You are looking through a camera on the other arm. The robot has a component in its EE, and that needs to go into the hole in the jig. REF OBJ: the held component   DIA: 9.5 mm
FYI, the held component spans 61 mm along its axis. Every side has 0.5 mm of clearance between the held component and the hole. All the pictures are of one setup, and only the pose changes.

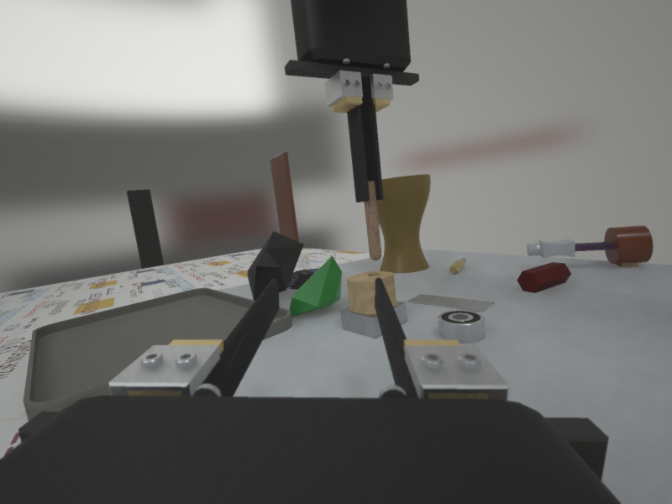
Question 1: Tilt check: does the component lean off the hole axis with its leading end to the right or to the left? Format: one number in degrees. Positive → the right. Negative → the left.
0.0

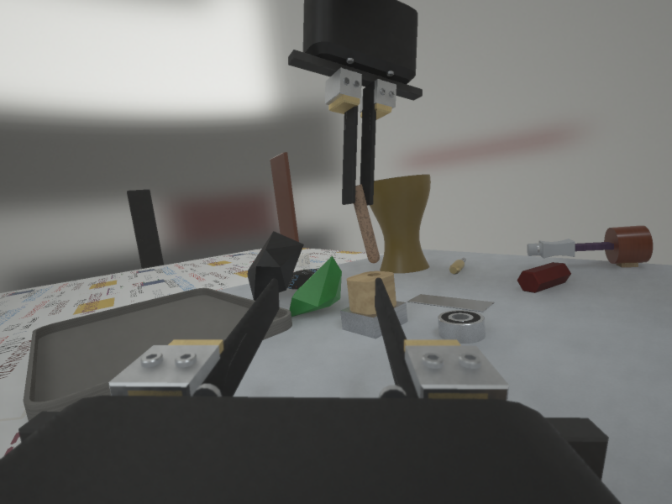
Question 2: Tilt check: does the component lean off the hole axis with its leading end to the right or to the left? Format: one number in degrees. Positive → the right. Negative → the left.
8.3

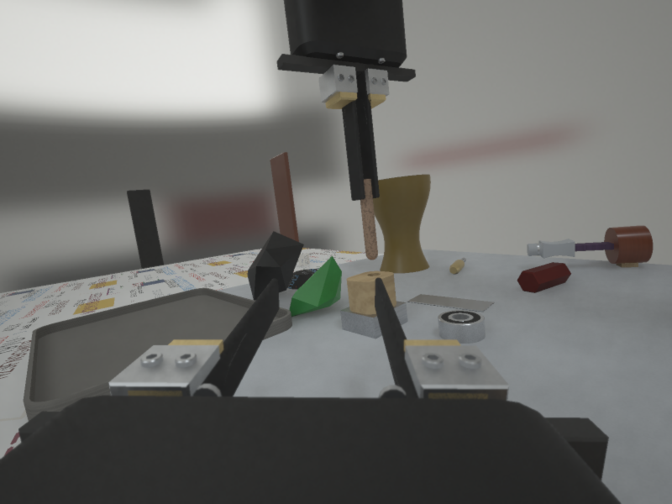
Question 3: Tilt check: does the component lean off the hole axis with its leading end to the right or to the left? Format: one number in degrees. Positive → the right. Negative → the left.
0.0

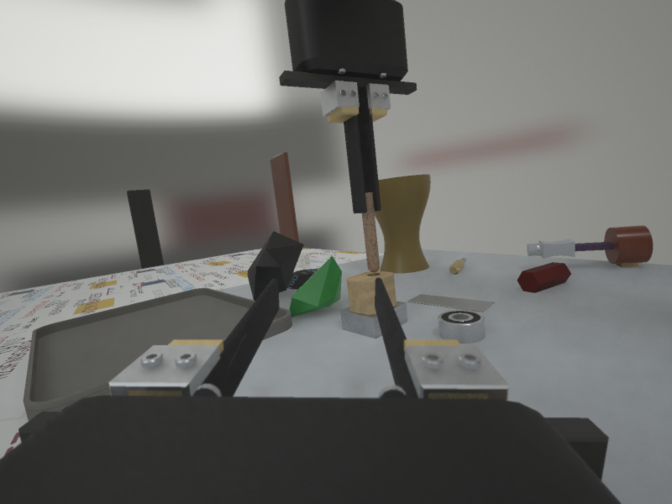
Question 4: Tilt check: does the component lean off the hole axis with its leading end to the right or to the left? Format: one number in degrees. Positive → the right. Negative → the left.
0.3

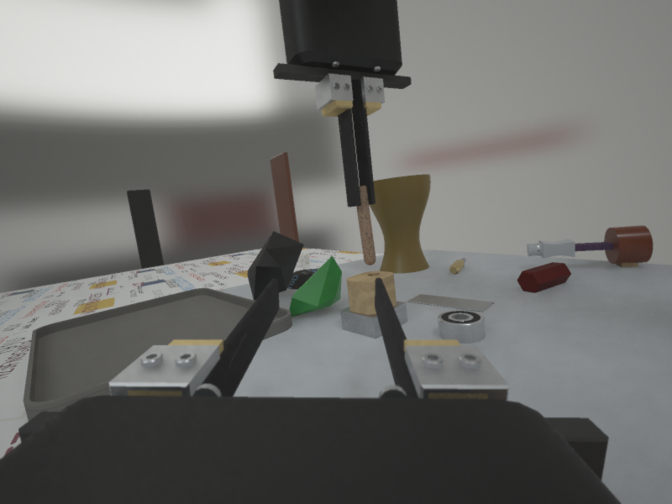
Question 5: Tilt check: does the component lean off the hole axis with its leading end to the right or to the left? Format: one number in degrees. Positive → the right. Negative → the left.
2.0

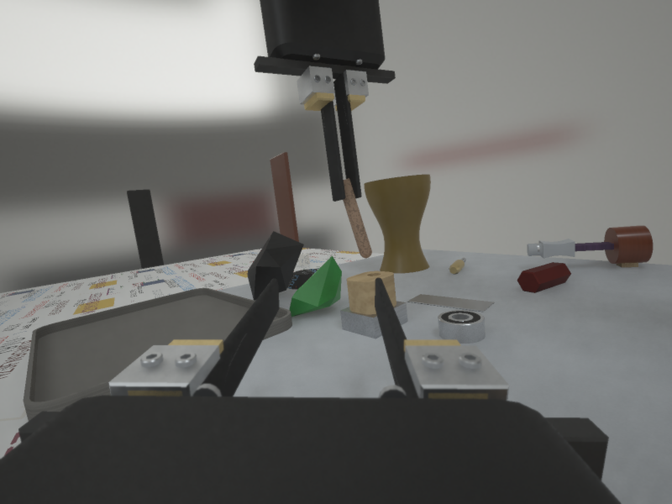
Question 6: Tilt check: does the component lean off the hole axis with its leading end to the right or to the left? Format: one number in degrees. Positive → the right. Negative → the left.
11.3

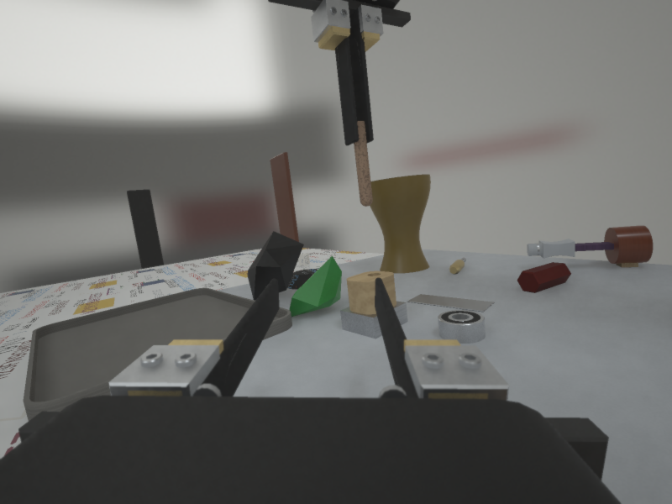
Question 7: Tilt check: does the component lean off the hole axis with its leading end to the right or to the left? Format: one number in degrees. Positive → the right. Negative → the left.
0.4

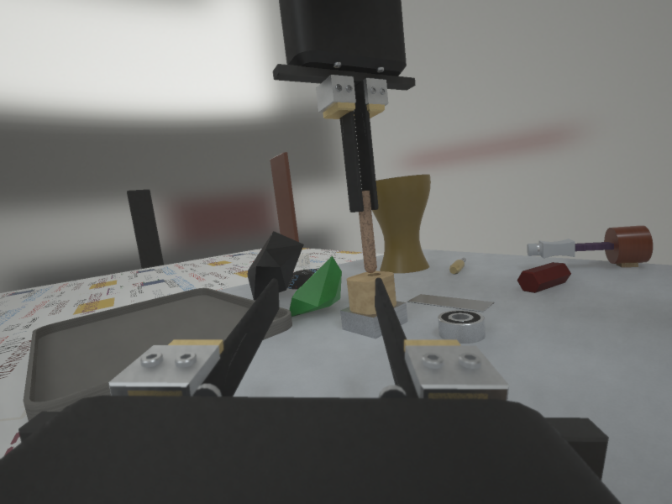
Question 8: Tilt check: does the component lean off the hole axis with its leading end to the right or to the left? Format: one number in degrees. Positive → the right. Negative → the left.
0.0
